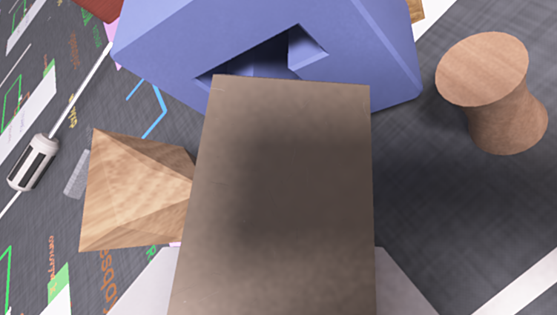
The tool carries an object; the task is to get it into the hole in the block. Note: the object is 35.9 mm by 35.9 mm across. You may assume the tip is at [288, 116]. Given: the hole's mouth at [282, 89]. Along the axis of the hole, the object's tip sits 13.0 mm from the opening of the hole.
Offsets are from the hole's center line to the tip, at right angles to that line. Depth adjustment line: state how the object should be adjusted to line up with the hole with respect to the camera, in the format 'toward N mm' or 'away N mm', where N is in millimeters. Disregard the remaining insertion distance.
away 6 mm
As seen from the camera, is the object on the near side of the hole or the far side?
near
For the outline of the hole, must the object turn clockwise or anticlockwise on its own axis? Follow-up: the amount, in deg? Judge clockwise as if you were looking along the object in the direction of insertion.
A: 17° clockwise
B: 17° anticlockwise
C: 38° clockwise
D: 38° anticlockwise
D
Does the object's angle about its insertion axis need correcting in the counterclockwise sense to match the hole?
Yes.
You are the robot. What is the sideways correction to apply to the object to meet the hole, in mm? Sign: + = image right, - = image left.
-2 mm
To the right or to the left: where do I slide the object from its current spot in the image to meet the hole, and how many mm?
To the left, 2 mm
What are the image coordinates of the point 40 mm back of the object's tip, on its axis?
[276, 268]
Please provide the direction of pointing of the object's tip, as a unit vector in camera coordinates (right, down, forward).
[0.09, -0.88, 0.46]
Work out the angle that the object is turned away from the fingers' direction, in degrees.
40°
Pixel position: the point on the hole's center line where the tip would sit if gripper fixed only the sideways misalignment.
[281, 127]
